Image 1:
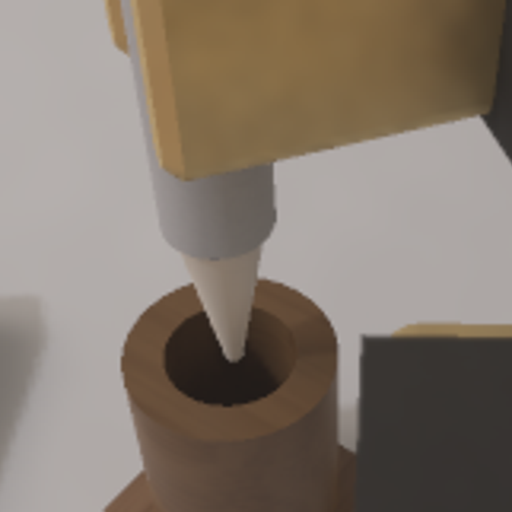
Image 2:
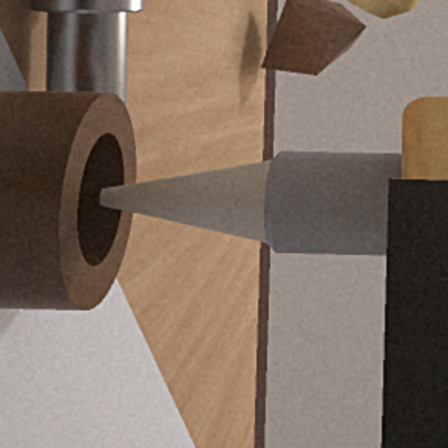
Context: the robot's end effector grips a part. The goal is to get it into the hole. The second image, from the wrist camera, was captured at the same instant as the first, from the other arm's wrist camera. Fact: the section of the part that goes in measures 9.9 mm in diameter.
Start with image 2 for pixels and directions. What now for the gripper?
It's lined up and straight, so guide it straight in.
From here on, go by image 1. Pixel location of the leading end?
(234, 354)
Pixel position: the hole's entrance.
(230, 353)
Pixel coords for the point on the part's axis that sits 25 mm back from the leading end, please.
(215, 195)
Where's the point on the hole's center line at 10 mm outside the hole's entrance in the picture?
(223, 295)
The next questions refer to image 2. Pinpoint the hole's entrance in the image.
(102, 198)
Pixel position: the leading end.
(102, 197)
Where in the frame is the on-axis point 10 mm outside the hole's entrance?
(183, 199)
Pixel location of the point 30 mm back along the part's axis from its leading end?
(346, 202)
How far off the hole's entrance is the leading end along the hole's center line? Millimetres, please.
0 mm
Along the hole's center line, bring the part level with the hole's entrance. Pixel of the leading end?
(101, 197)
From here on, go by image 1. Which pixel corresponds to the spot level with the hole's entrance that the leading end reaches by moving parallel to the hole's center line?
(234, 355)
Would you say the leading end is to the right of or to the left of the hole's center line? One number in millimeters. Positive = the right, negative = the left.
0
